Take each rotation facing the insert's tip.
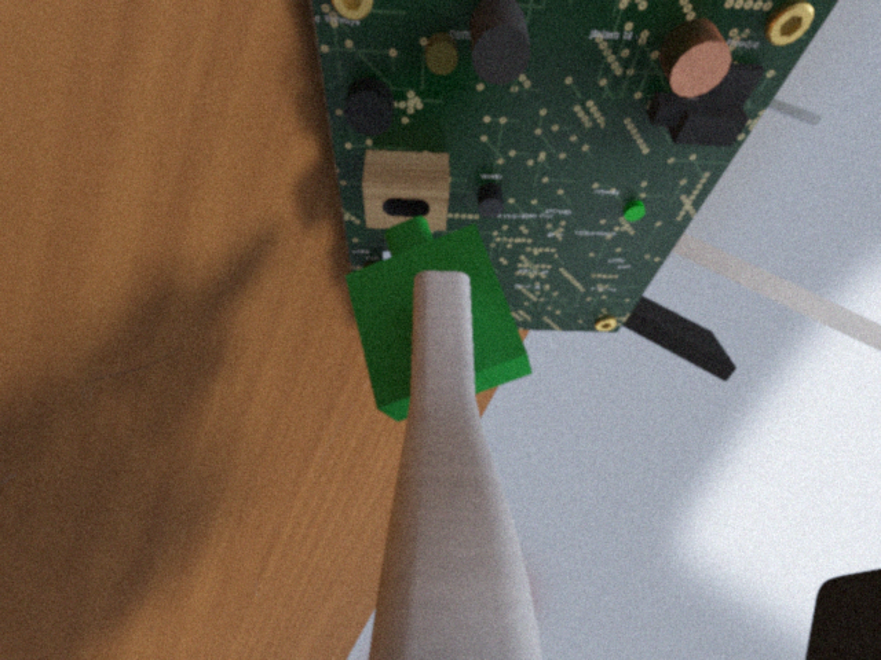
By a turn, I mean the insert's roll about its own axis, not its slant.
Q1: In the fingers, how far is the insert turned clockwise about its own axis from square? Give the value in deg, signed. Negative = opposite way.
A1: +20
